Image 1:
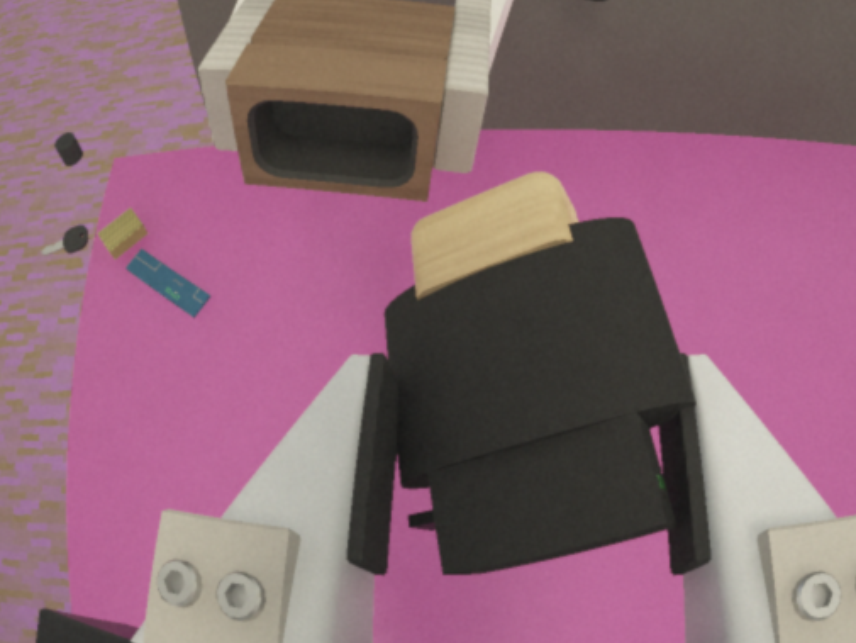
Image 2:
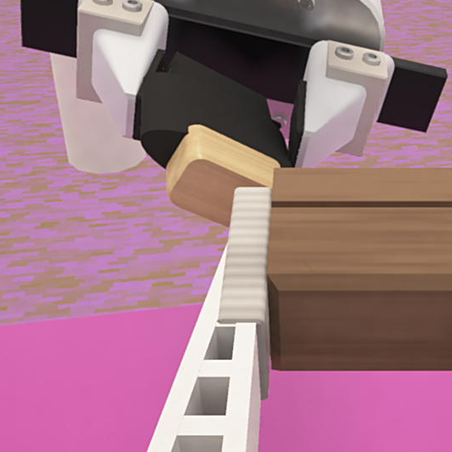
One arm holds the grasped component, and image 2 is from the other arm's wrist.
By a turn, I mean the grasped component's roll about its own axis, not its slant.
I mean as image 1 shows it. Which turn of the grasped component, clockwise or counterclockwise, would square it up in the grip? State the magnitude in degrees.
21° clockwise

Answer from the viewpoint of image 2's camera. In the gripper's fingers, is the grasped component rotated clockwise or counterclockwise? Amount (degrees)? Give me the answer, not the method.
21° clockwise
